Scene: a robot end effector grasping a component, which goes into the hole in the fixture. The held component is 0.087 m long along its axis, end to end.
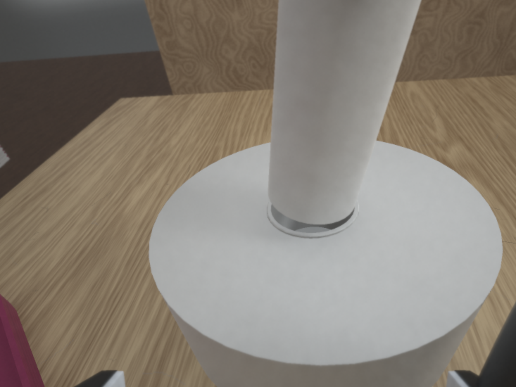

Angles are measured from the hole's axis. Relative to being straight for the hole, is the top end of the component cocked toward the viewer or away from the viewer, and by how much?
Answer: Toward the viewer, 4°

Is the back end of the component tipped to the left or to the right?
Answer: right

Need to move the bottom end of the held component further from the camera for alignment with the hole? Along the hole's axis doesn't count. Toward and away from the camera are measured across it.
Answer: yes

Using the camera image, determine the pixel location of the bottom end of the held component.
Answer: [311, 193]

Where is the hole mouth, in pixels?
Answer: [312, 205]

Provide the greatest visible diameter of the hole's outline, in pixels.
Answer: 84

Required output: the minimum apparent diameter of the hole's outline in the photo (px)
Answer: 50

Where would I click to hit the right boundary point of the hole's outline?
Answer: [354, 204]

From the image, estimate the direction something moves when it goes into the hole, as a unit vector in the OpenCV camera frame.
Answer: [0.08, 0.72, 0.69]

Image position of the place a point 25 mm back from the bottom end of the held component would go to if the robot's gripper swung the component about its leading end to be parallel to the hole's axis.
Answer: [310, 129]

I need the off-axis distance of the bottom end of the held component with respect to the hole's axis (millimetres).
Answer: 7
